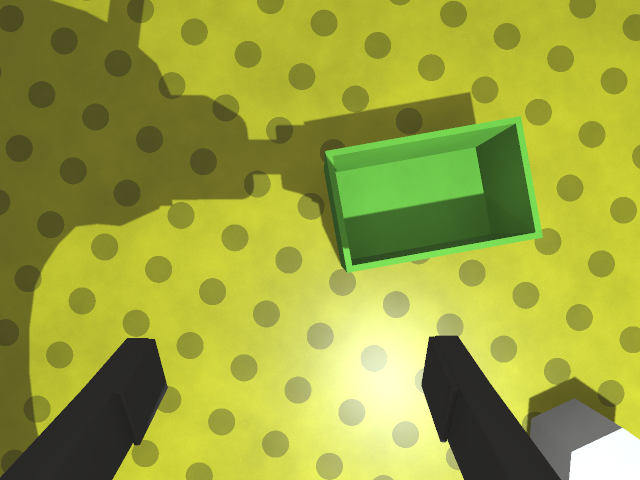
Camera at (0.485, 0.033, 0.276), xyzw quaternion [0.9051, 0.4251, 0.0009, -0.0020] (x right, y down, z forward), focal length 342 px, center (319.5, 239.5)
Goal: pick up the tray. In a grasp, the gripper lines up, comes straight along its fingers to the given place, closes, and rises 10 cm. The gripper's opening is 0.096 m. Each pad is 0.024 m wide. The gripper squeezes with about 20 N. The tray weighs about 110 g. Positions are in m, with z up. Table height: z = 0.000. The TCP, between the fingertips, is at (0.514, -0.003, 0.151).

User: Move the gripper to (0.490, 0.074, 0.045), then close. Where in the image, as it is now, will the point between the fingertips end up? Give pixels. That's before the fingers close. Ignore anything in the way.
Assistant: (369, 207)

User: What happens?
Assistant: It's held firmly, and lifts cleanly.
